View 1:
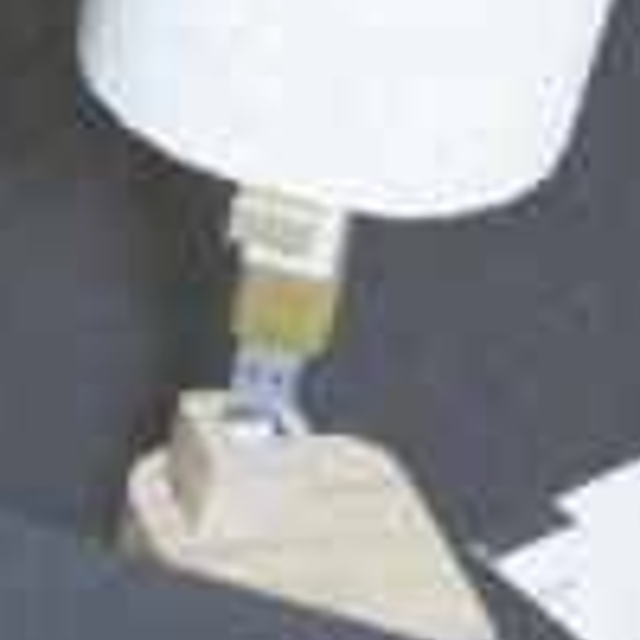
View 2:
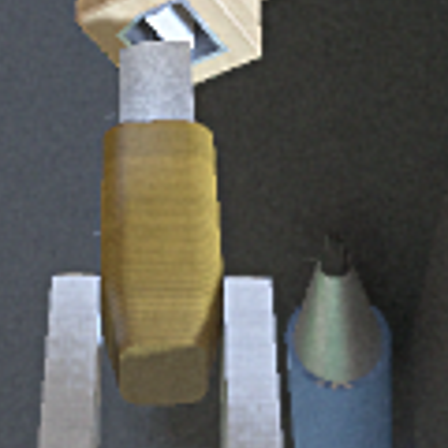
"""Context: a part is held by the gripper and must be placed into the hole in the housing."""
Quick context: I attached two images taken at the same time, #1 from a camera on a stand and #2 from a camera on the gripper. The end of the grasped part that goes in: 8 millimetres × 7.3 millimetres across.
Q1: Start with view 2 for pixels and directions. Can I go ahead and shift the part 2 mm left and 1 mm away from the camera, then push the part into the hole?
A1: Not yet. That move goes the wrong way. Turn the part 32° counterclockwise, as seen from its tail end. Move the part 2 mm right and 1 mm away from the camera. Then guide it straight in.
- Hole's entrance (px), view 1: (250,422)
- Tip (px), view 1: (263,392)
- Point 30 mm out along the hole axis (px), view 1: (295,246)
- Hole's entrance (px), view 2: (169,38)
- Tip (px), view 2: (154,65)
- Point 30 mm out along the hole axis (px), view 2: (169,291)
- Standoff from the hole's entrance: 4 mm
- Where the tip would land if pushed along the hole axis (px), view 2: (155,34)
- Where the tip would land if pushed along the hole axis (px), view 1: (256,417)
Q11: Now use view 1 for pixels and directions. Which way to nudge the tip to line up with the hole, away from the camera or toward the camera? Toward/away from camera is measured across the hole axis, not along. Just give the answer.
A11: Toward
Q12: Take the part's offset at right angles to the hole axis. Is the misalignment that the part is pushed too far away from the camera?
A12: Yes
